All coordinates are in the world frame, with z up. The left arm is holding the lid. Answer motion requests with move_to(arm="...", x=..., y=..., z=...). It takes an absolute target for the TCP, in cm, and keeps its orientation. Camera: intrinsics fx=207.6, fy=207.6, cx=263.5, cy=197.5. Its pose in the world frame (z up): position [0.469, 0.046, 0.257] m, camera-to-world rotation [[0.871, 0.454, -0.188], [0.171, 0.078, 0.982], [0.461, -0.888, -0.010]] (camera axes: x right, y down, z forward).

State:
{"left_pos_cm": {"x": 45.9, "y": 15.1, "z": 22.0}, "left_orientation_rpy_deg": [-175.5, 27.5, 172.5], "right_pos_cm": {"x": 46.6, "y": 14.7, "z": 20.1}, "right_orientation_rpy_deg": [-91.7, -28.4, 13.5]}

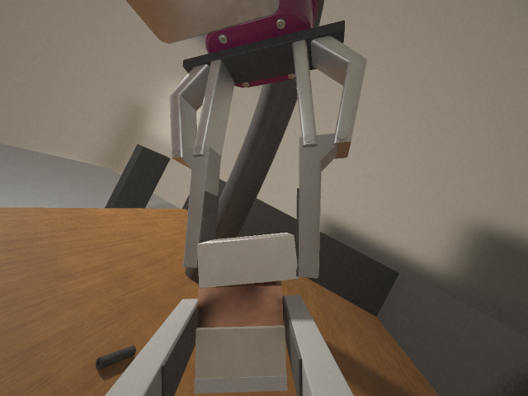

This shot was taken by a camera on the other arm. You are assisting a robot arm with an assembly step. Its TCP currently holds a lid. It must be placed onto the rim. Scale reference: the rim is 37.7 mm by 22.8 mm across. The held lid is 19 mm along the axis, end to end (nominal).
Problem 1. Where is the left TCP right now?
{"x": 45.9, "y": 15.1, "z": 22.0}
